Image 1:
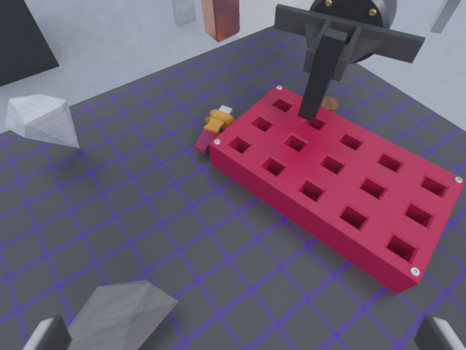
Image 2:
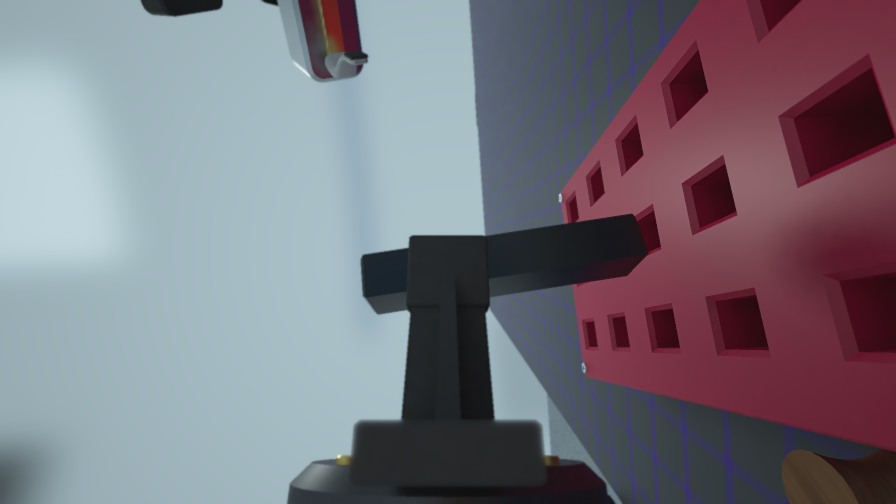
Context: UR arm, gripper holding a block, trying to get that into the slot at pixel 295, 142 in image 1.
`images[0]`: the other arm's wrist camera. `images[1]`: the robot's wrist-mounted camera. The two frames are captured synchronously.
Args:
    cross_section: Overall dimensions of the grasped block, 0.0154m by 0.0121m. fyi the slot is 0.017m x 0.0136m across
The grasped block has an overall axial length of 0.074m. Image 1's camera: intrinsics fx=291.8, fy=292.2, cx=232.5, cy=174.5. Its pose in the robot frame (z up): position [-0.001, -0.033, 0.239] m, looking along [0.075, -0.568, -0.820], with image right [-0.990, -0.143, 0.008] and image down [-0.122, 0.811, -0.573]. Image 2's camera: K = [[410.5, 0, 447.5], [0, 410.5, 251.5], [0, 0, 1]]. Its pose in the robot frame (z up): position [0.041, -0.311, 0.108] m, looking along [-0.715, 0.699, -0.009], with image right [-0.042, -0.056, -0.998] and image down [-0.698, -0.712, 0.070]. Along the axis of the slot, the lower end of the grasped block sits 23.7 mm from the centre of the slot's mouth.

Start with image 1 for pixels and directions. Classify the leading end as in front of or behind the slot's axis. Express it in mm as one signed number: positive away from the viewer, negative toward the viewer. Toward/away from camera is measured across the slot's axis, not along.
11.9
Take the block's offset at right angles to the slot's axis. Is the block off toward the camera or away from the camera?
away from the camera
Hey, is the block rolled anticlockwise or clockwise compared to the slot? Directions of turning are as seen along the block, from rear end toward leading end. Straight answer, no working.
anticlockwise
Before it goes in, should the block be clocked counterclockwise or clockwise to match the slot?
clockwise
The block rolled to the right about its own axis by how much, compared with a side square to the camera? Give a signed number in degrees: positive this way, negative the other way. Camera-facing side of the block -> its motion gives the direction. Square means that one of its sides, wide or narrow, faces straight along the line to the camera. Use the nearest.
-7
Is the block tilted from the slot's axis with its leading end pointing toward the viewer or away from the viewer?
toward
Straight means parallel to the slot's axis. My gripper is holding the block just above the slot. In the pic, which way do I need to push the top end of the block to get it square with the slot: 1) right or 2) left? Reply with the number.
2
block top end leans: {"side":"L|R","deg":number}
{"side":"R","deg":2}
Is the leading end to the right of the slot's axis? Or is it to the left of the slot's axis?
right
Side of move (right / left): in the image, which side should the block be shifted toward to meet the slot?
Left
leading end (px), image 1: [307, 116]
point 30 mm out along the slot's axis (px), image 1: [301, 118]
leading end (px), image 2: [632, 245]
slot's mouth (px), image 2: [706, 197]
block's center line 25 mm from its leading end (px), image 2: [543, 259]
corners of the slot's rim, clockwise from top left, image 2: [685, 186], [720, 162], [731, 211], [694, 228]
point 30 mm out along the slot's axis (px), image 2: [602, 205]
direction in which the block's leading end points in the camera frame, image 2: [0.99, -0.15, 0.02]
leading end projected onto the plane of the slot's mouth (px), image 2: [717, 239]
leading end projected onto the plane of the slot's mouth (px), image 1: [302, 134]
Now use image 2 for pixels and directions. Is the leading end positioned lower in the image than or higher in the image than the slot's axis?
lower
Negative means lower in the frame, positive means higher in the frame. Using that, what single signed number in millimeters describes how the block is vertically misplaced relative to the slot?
-11.9 mm
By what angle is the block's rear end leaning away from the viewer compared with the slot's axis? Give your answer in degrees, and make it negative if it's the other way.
-1
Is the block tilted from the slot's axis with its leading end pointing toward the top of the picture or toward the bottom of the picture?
up
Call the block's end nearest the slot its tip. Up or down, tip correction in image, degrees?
Down 5°
